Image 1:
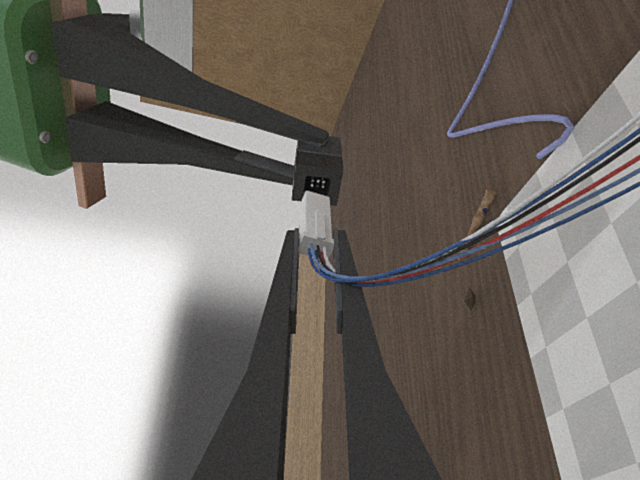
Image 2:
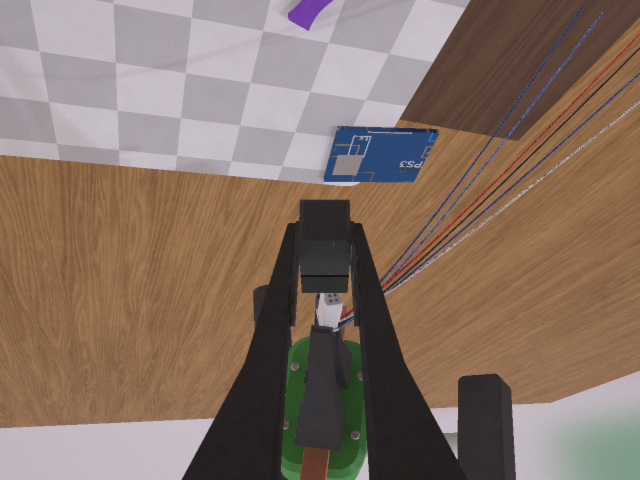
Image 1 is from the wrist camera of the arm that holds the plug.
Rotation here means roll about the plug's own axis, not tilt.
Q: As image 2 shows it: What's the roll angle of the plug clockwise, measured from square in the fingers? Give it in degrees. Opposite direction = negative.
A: -19.8
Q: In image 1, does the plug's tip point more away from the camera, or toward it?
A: Away
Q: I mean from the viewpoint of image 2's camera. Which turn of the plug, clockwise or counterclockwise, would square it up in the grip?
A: Clockwise
